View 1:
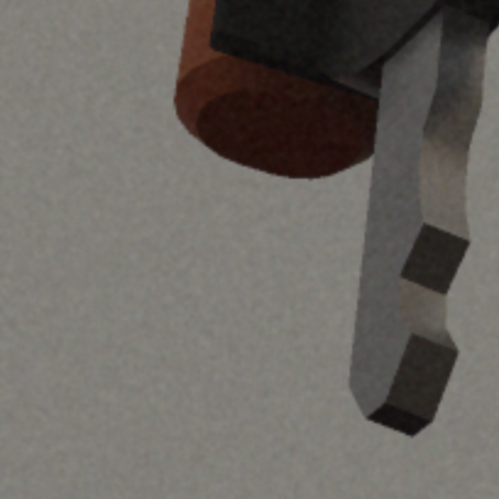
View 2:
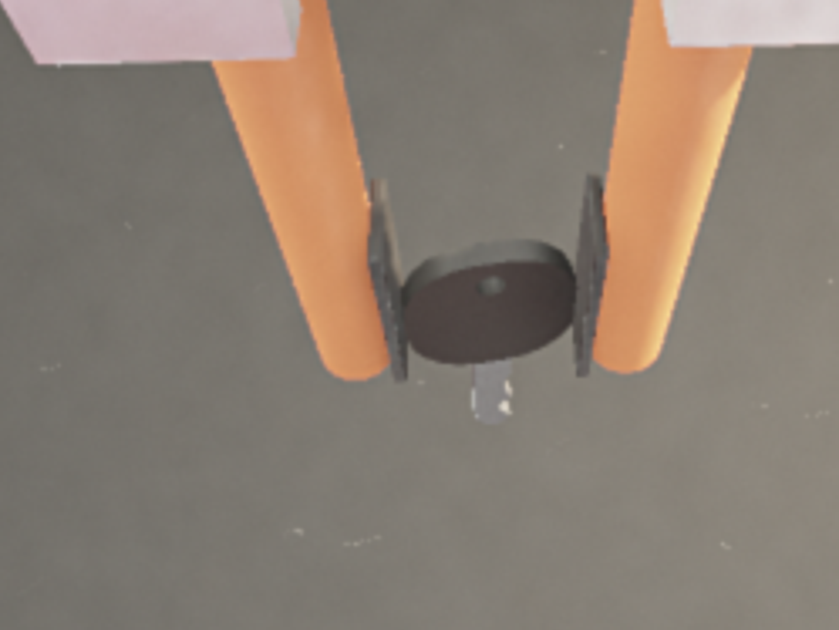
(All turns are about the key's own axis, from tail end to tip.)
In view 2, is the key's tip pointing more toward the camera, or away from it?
away

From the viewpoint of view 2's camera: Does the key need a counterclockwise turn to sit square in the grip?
no

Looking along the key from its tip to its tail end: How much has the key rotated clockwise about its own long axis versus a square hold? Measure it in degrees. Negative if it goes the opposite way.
9
